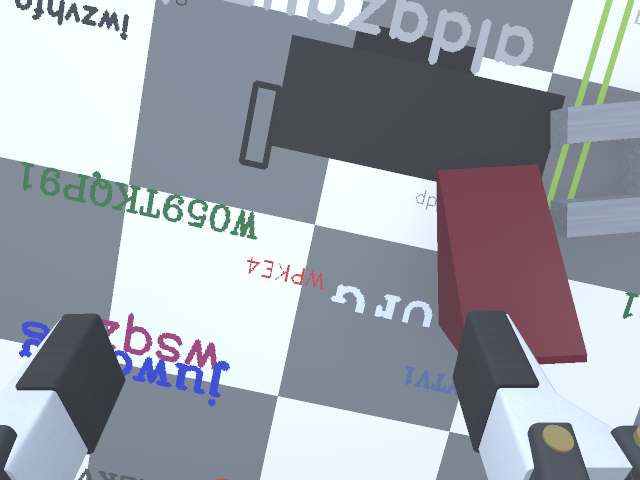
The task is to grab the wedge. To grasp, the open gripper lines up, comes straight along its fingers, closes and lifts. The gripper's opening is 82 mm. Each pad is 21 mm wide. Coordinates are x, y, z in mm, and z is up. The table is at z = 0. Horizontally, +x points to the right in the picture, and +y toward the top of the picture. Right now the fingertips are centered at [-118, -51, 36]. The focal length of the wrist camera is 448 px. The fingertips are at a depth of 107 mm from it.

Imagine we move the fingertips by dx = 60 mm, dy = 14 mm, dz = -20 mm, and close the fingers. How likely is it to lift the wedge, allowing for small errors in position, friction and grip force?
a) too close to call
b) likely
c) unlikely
b
